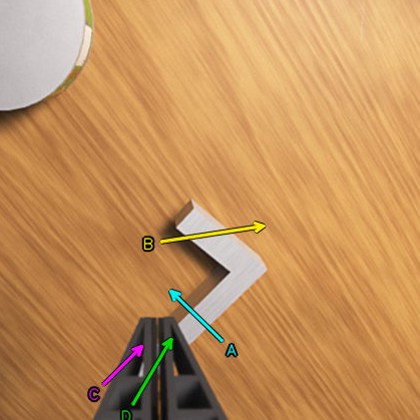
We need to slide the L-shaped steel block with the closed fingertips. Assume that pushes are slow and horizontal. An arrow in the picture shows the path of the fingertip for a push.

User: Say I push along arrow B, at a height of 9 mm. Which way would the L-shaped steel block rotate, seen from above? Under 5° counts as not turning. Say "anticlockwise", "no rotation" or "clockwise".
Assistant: clockwise
